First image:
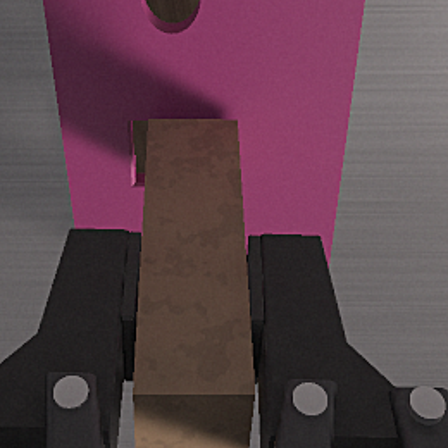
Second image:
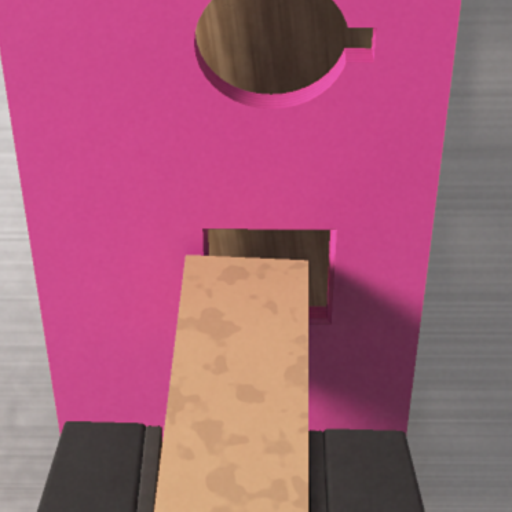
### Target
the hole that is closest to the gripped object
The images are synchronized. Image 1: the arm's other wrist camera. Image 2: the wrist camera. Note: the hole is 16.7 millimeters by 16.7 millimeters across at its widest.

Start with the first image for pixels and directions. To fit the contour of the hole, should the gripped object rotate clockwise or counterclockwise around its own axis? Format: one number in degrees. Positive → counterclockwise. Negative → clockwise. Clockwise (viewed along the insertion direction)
2
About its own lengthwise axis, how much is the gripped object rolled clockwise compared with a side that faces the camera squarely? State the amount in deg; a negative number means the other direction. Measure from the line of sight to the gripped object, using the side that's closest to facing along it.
1
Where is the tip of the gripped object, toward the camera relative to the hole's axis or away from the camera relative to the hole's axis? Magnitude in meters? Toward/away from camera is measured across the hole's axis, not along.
toward, 0.0030 m
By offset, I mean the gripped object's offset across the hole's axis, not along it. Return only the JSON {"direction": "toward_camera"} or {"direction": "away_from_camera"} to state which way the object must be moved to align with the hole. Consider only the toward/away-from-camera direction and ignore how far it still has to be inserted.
{"direction": "away_from_camera"}
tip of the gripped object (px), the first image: x=192, y=151
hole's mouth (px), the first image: x=175, y=154
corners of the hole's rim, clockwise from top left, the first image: x=130, y=122, x=219, y=123, x=218, y=185, x=134, y=184
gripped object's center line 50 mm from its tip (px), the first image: x=192, y=395
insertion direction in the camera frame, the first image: [0.02, -0.61, 0.79]
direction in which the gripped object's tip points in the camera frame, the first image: [-0.01, -0.61, 0.79]
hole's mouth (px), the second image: x=269, y=278
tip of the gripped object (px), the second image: x=245, y=301
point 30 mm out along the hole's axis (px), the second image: x=269, y=452
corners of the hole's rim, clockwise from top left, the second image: x=207, y=231, x=332, y=232, x=327, y=321, x=209, y=320
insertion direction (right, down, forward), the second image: [0.02, -0.62, 0.78]
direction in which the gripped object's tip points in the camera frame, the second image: [0.05, -0.62, 0.78]
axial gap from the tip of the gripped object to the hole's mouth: 0.0018 m
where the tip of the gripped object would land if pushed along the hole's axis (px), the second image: x=245, y=292
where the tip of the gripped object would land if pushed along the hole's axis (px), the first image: x=192, y=144
